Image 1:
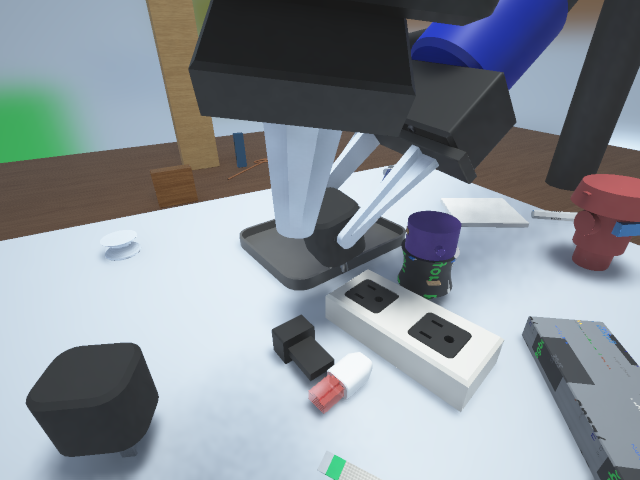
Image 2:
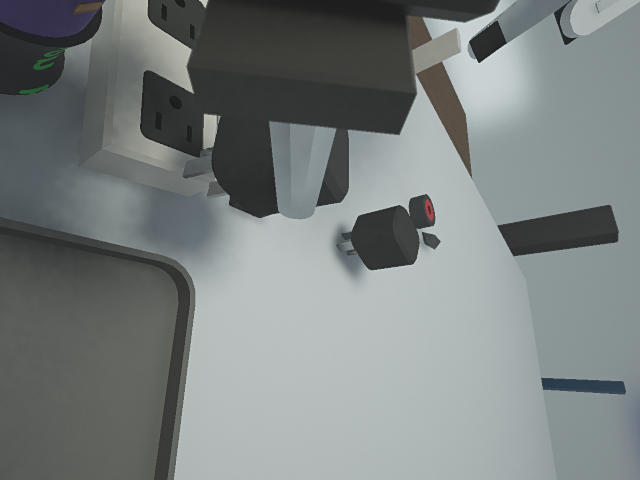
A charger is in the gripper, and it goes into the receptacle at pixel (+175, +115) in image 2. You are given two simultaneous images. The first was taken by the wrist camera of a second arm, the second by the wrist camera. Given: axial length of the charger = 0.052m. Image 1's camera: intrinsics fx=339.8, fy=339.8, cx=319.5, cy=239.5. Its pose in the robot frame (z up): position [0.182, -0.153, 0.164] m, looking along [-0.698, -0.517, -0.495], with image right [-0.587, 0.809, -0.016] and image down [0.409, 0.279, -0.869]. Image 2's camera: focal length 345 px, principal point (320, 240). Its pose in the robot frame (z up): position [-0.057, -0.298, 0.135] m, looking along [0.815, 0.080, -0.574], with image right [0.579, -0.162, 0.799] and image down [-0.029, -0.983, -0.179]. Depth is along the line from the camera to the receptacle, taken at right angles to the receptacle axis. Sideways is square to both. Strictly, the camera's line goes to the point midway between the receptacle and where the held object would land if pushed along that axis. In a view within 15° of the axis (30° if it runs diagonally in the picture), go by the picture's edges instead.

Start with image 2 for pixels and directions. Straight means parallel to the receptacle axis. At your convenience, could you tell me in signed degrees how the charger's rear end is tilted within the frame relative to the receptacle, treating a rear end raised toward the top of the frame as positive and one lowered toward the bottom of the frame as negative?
-11°
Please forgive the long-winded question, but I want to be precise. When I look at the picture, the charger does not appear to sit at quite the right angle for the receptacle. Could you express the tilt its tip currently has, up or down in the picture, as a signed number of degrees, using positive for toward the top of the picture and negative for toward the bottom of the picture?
+11°
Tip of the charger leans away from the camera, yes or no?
No
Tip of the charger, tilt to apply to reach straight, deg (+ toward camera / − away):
-11°
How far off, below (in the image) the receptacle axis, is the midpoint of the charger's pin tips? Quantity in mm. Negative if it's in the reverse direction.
+20.0
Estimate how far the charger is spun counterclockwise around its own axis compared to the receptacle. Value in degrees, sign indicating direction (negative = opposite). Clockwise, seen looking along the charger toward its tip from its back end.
-15
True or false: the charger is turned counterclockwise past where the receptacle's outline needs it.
False
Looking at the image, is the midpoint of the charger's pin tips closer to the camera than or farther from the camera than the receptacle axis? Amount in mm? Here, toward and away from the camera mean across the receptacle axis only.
closer, 16.0 mm
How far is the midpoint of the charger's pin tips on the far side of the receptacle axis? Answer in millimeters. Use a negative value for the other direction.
-16.0
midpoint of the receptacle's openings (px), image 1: (371, 295)
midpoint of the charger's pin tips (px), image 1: (340, 265)
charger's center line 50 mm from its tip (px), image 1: (325, 206)
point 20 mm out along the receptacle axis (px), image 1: (373, 269)
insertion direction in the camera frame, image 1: [0.02, 0.87, 0.49]
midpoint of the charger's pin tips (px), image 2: (200, 169)
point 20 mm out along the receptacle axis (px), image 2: (206, 94)
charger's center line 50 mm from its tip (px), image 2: (331, 137)
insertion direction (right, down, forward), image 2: [-0.80, 0.18, 0.57]
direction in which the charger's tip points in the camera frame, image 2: [-0.93, 0.13, 0.34]
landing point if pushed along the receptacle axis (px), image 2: (180, 179)
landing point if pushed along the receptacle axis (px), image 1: (340, 280)
